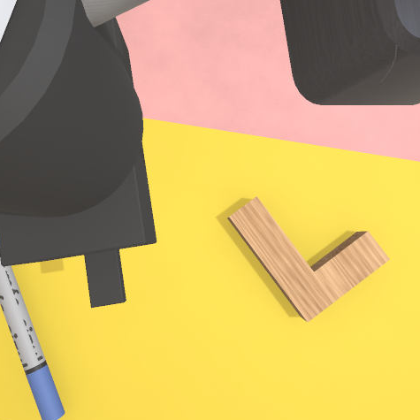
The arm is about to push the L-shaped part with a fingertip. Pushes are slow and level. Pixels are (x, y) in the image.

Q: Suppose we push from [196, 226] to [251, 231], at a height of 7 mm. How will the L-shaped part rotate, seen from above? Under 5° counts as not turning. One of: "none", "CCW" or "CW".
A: CW

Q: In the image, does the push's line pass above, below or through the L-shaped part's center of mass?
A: Above it

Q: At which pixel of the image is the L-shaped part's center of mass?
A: [302, 260]
